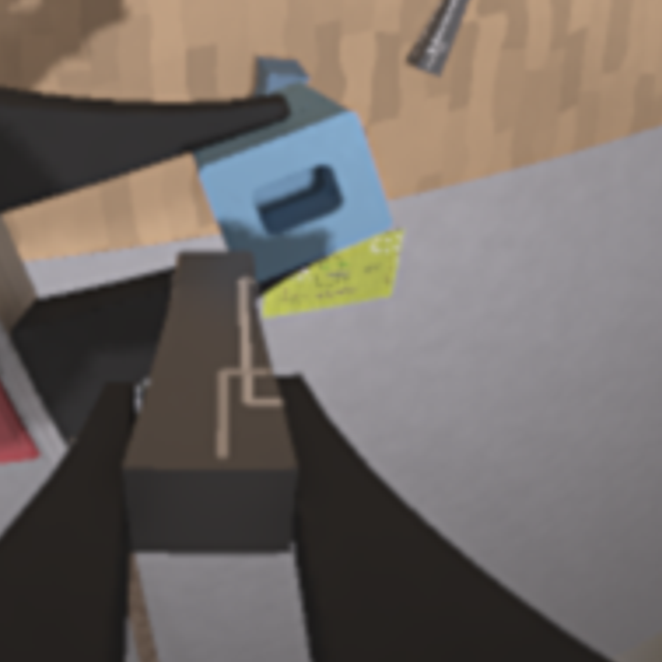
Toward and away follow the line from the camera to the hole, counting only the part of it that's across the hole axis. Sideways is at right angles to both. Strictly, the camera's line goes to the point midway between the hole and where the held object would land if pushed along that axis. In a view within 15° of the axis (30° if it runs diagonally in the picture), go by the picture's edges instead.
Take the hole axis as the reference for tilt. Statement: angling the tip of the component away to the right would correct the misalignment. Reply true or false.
false
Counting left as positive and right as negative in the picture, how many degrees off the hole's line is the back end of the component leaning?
10°
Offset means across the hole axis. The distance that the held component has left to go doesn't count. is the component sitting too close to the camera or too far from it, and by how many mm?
too far from the camera, 2.8 mm
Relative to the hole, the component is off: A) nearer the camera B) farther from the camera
B
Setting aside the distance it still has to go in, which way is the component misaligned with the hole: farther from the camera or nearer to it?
Farther
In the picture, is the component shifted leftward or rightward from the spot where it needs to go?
It's shifted leftward.
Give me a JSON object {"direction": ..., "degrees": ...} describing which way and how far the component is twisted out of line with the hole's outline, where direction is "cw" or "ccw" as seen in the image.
{"direction": "cw", "degrees": 19}
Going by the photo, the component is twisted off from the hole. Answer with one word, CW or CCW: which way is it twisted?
CW
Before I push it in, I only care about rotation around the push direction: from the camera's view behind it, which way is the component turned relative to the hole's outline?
Clockwise
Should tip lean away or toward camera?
away
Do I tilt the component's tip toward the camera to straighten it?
No.
